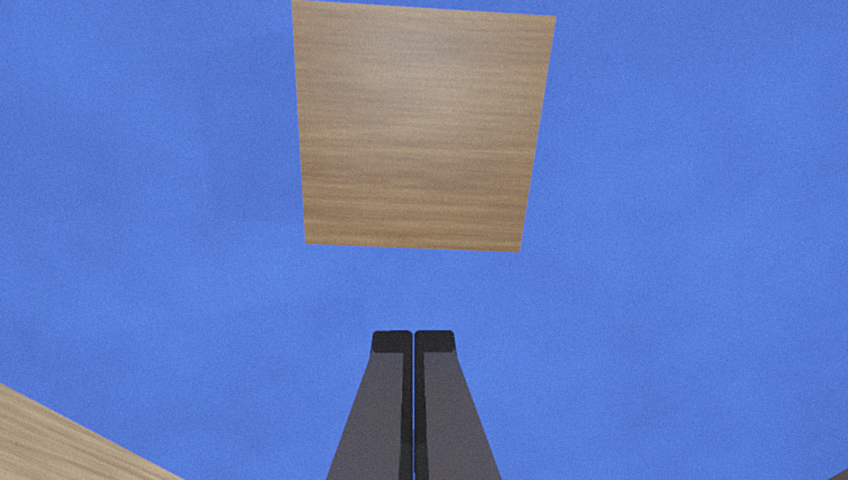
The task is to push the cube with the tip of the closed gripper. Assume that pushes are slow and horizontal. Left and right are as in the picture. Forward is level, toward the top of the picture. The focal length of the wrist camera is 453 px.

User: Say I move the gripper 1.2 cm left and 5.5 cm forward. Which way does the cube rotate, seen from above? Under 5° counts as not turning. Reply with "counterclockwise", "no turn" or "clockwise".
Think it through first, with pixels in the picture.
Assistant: The push goes from [413, 356] to [353, 149].
In the picture, it goes mostly up.
The center of mass is at [417, 121]. Projected to the push's height, it's at [418, 128].
The push's line passes left of the center of mass.
Pushing up, left of the center of mass, turns it clockwise.
Answer: clockwise

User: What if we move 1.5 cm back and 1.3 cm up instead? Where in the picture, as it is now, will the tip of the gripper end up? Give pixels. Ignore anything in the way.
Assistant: [414, 438]
